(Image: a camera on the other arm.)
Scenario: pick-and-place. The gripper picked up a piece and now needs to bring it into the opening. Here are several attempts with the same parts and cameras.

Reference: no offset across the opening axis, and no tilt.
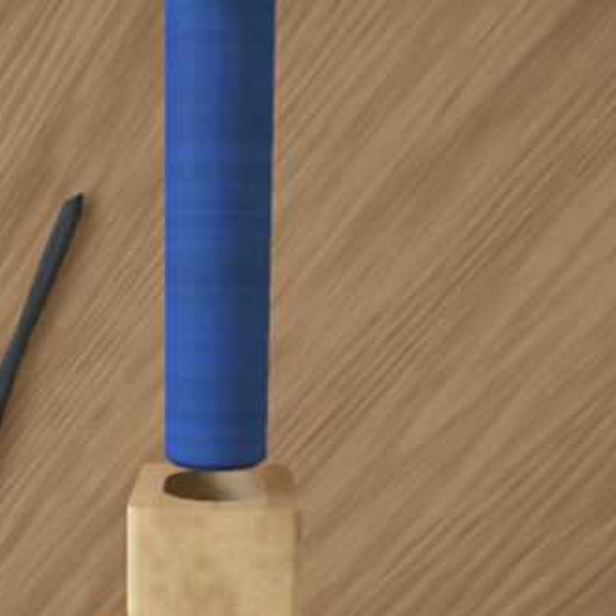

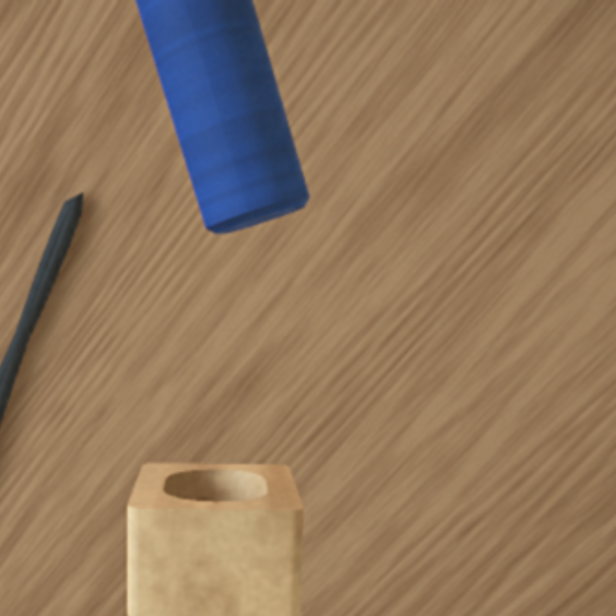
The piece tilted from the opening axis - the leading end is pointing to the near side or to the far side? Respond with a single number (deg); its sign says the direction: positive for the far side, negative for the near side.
-1
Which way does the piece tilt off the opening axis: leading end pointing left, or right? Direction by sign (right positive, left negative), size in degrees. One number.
18
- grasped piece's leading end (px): (260, 220)
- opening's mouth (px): (215, 484)
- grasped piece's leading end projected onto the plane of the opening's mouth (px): (256, 480)

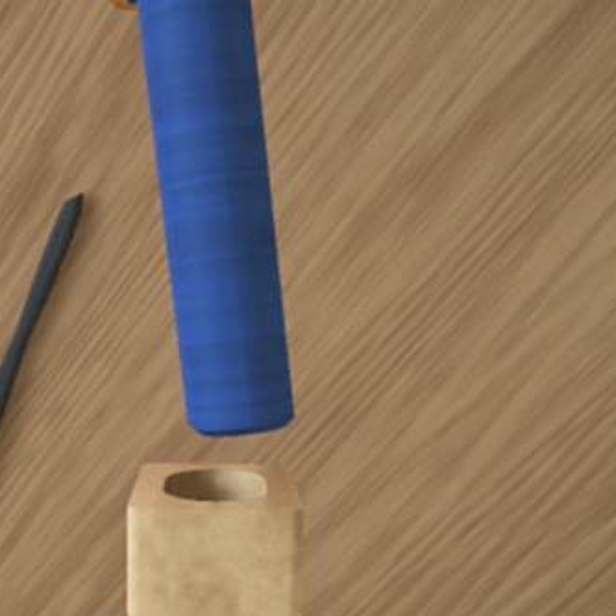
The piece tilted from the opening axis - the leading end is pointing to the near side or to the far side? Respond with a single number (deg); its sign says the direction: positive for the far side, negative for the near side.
-2
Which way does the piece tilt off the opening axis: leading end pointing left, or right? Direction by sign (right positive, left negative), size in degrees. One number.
7
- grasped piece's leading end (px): (240, 427)
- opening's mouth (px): (215, 484)
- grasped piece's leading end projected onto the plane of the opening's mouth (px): (239, 482)

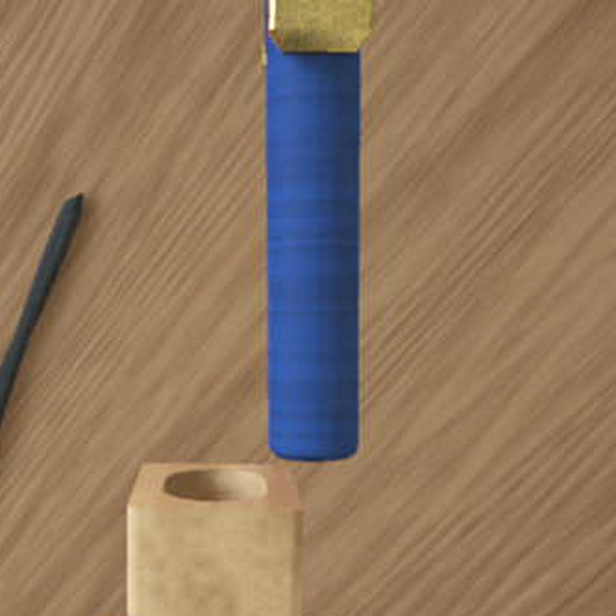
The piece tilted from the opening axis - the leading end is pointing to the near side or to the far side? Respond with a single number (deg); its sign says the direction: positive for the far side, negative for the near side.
-1
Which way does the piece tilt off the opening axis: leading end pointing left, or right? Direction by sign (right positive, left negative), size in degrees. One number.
2
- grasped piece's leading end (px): (312, 452)
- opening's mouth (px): (215, 484)
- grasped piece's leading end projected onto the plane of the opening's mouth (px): (312, 455)

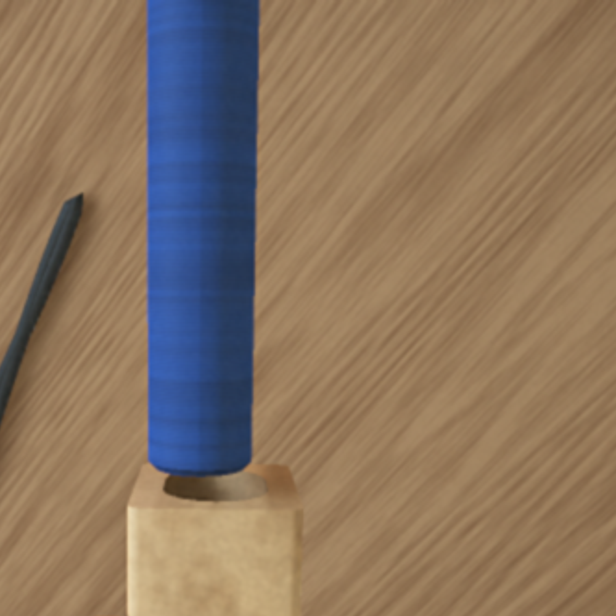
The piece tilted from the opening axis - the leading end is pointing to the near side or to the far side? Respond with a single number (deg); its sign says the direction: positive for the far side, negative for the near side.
0
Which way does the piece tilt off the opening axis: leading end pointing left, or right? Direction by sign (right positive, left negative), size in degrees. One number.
0
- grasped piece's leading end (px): (200, 462)
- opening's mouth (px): (215, 484)
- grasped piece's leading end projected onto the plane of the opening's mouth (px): (200, 487)

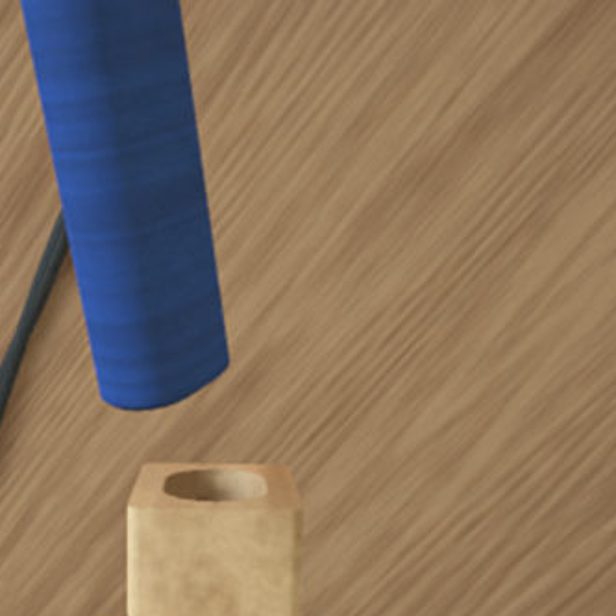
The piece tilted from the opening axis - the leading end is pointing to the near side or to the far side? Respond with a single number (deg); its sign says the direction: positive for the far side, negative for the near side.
15
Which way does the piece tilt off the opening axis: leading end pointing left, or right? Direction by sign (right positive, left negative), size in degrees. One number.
9
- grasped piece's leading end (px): (167, 384)
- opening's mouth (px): (215, 484)
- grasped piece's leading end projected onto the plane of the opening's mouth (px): (167, 484)

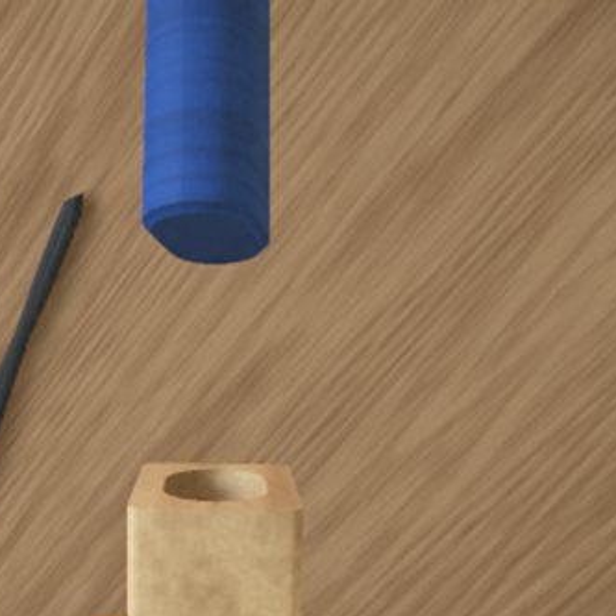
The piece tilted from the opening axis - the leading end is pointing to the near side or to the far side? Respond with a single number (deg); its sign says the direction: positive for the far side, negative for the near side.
-19
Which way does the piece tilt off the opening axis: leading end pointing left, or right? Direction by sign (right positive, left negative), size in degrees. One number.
0
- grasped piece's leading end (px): (207, 240)
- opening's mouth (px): (215, 484)
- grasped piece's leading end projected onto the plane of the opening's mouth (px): (205, 500)

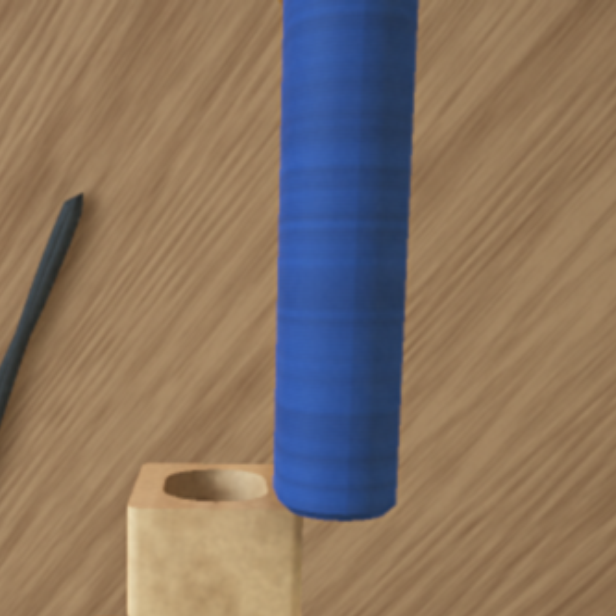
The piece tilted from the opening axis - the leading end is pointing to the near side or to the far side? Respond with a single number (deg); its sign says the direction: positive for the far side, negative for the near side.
0
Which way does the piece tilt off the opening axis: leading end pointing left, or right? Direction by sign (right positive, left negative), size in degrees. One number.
0
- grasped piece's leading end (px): (332, 502)
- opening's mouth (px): (215, 484)
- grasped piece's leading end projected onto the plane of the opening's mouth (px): (331, 514)
